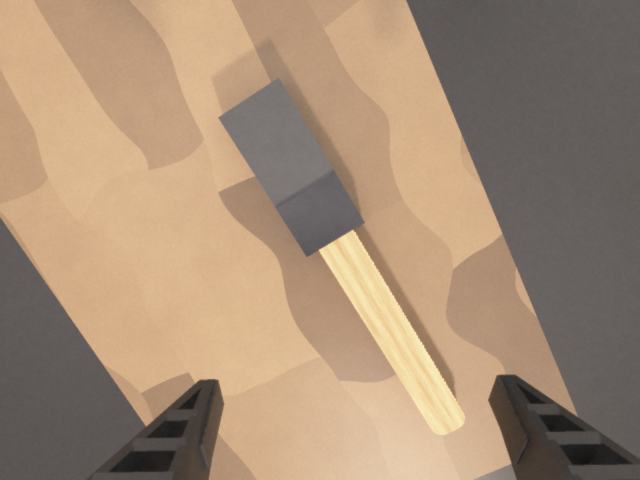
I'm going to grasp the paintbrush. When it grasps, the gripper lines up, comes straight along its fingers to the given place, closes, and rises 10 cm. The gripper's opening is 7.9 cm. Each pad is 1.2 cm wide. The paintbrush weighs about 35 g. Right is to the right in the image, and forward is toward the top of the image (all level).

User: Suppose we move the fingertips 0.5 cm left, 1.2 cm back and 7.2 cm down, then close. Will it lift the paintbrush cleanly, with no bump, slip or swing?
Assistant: No.

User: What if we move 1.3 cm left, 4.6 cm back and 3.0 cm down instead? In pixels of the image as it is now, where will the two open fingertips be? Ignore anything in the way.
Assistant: (214, 450) and (414, 447)

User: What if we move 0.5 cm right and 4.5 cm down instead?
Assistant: (260, 325) and (454, 322)

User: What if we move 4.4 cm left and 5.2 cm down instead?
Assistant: (147, 318) and (333, 315)

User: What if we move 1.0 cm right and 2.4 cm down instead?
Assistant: (266, 350) and (490, 347)

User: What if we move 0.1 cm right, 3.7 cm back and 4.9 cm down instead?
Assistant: (256, 400) and (437, 397)

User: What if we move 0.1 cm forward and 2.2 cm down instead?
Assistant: (237, 351) and (464, 347)

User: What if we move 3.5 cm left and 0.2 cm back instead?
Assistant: (101, 396) and (371, 392)
